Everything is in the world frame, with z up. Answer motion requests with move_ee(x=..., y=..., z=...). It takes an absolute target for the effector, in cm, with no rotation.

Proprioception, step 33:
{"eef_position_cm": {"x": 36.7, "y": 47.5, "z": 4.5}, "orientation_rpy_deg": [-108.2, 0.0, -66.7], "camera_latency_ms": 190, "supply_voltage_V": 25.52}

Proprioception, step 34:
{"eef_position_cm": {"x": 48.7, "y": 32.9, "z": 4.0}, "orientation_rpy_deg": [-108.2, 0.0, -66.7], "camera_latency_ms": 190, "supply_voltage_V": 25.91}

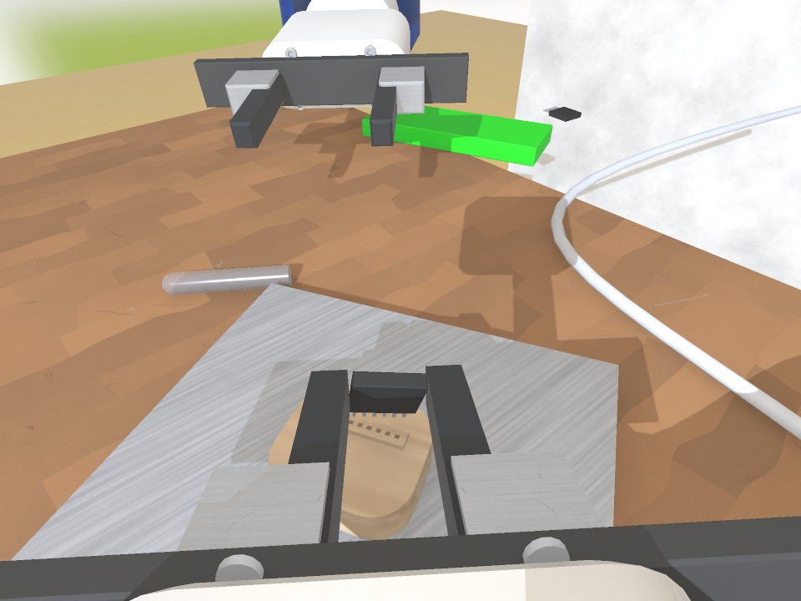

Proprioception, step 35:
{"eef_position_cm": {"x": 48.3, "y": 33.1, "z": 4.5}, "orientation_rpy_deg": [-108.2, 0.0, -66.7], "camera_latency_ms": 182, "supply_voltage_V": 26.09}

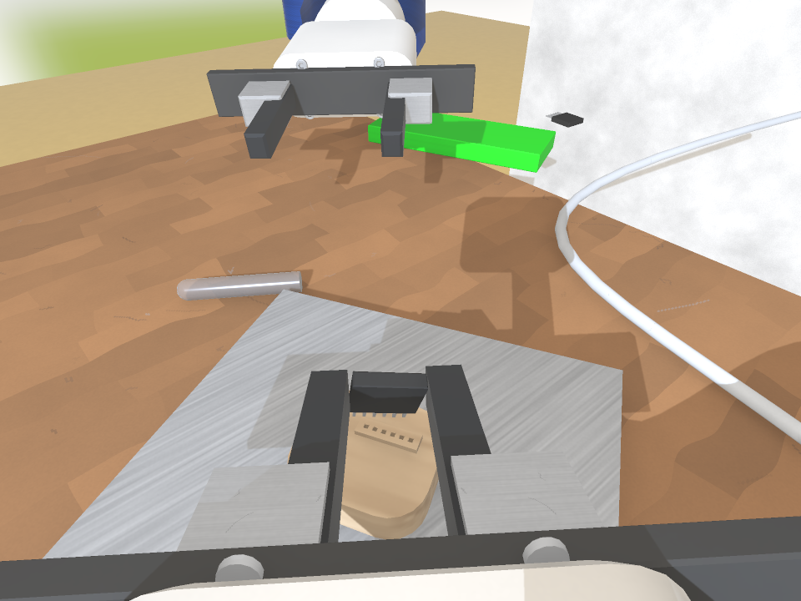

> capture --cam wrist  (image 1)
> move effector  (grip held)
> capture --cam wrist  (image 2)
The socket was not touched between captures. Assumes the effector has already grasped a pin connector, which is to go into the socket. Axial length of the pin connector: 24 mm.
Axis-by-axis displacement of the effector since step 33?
{"x": 11.6, "y": -14.4, "z": 0.0}

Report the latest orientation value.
[-108.2, 0.0, -66.7]
